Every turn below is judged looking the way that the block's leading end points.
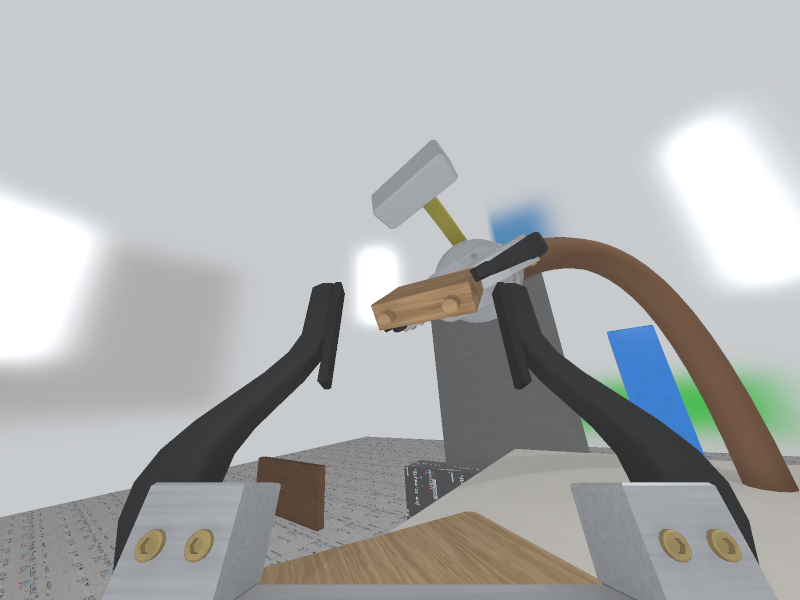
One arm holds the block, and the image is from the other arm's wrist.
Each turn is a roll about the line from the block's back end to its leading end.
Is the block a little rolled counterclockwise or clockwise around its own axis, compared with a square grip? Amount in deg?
Counterclockwise, 17 degrees

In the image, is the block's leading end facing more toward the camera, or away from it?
Toward

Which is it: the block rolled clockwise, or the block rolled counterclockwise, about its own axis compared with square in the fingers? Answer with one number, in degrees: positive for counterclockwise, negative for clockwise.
17
